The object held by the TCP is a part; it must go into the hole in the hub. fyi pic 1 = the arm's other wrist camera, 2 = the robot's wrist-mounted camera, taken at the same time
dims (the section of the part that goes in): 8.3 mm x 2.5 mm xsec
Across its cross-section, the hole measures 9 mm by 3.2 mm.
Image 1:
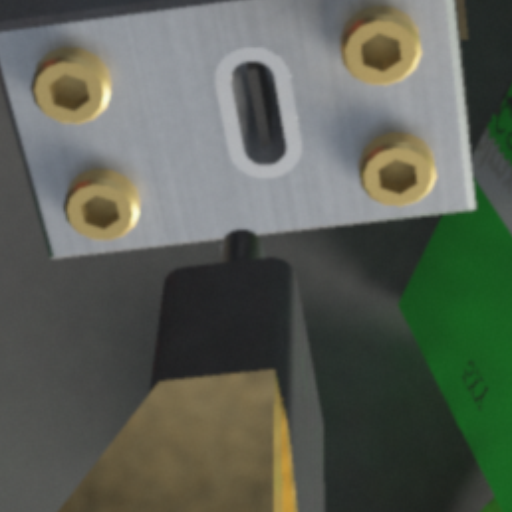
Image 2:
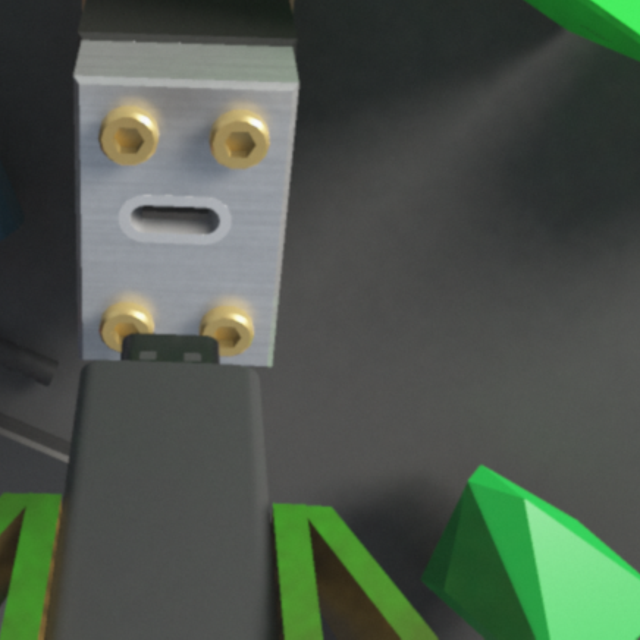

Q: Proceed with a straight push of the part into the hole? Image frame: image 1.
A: Yes. It's lined up and straight, so slide it straight in.
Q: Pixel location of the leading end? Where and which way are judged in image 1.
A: (249, 280)
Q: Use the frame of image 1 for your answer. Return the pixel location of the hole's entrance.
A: (258, 113)
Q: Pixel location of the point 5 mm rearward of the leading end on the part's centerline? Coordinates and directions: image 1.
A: (247, 330)
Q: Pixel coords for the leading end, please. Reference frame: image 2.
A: (170, 344)
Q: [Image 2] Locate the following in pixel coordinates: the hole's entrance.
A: (174, 219)
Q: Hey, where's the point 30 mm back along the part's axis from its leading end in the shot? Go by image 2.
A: (162, 631)
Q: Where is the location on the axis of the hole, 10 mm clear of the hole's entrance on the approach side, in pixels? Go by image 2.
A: (172, 274)
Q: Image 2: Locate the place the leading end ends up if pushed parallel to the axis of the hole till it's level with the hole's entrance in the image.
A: (175, 220)
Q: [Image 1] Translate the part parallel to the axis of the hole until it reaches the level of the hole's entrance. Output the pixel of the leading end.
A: (258, 114)
